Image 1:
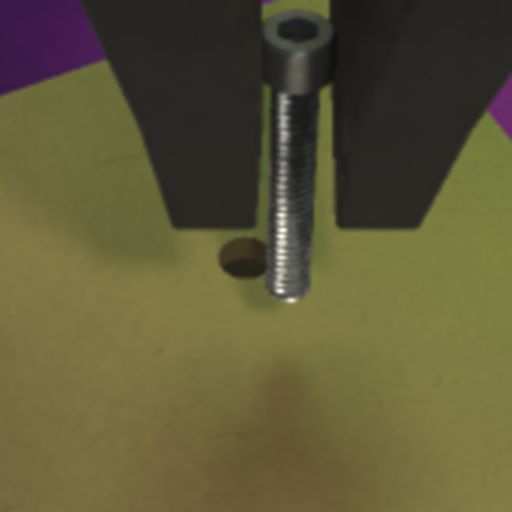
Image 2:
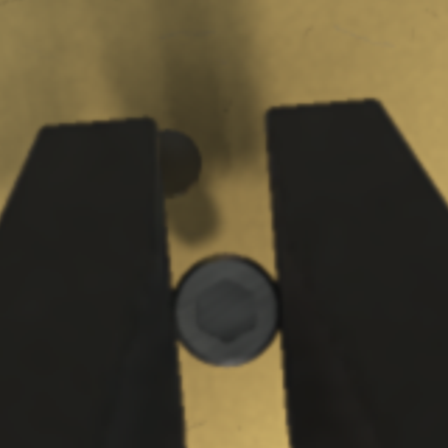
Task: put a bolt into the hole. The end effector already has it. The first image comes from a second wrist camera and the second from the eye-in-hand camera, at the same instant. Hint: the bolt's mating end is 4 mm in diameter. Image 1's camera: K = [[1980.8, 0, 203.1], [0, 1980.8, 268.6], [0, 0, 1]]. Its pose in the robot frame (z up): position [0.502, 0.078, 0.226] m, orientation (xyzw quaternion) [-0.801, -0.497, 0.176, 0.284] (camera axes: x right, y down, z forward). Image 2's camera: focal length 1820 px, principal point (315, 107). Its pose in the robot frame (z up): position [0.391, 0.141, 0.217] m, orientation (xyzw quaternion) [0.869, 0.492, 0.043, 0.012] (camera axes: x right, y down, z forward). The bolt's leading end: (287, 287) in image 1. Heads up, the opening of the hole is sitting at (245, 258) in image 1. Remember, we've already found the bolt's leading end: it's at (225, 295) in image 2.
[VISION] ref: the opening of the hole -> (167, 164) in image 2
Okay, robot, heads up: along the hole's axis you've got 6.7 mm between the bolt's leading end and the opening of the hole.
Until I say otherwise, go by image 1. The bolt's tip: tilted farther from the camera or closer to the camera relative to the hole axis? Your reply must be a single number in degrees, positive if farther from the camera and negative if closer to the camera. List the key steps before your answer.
If it were straight, the bolt would be seen about 39° from end-on
It's seen about 46° from end-on
Its rear end leans 46 - 39 = 7° farther from the camera, so its tip points closer to the camera
Answer: -7
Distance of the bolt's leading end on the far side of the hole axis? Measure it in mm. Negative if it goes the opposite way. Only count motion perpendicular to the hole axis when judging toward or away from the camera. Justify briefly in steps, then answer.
Tip at (287, 287), hole at (245, 258)
Gap along the axis ≈ 6.7 mm
Pushed straight in, it lands at (285, 334)
Its miss has a component of 74.6 px closer to the camera
Scale that way ≈ 8.68 px/mm
Offset = 74.6 / 8.68 = 8.6 mm
Answer: -8.6
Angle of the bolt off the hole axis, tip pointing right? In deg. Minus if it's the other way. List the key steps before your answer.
Tip at (287, 287)
20 mm back along its center line: (295, 105)
If it were straight, that would be at (296, 128)
The difference has a component of 1.8 px left
At about 12.67 px/mm, that's 1.8 / 12.67 = 0.1 mm
Its rear end leans asin(0.1 / 20) = 0° that way
Answer: 0
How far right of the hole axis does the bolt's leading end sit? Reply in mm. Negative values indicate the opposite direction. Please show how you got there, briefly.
Tip at (287, 287), hole at (245, 258)
Gap along the axis ≈ 6.7 mm
Pushed straight in, it lands at (285, 334)
Its miss has a component of 42.7 px right
Scale that way ≈ 11.07 px/mm
Offset = 42.7 / 11.07 = 3.9 mm
Answer: 3.9
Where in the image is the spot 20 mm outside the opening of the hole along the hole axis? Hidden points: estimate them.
(249, 106)
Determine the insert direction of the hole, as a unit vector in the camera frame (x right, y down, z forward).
[0.00, 0.63, 0.78]
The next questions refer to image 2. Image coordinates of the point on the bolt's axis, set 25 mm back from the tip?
(226, 308)
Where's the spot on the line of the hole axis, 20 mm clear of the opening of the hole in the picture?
(161, 195)
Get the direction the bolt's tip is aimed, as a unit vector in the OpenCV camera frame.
[-0.05, 0.07, 1.00]
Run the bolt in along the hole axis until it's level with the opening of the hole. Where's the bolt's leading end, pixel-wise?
(224, 279)
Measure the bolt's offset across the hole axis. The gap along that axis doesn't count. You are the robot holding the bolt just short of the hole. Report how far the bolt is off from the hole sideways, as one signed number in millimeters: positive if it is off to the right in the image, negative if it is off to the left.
+4.1 mm
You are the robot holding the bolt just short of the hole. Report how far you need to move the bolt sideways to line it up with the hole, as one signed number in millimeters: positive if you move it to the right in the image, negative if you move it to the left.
-4.1 mm
